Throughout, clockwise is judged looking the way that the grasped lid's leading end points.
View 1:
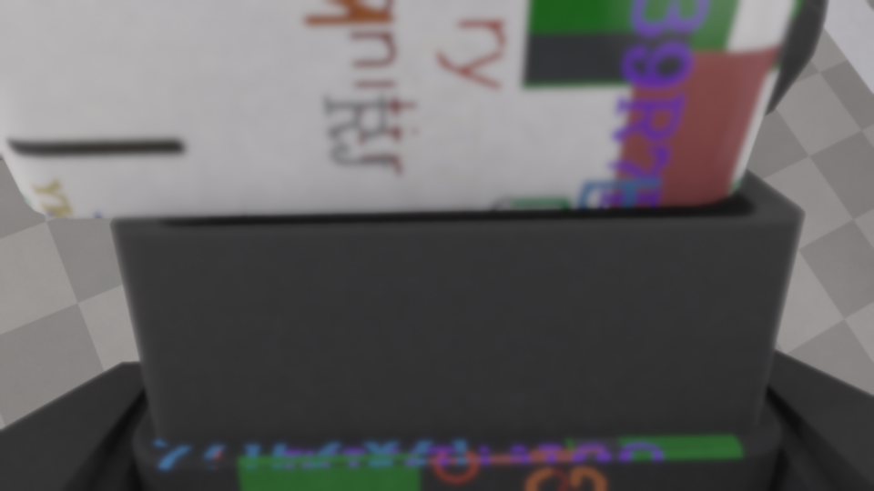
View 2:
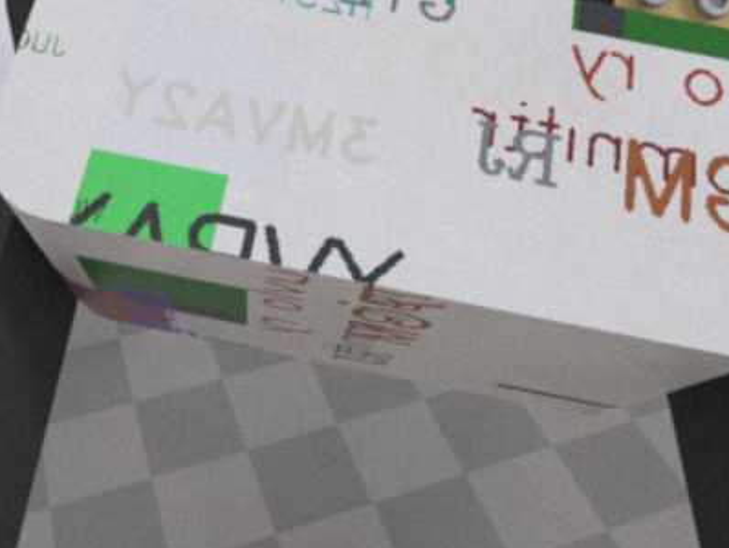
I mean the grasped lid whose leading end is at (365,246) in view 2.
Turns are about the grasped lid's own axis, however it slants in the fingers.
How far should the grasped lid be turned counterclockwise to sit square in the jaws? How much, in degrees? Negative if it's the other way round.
7

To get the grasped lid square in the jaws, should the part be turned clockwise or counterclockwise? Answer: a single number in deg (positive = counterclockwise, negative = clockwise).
7
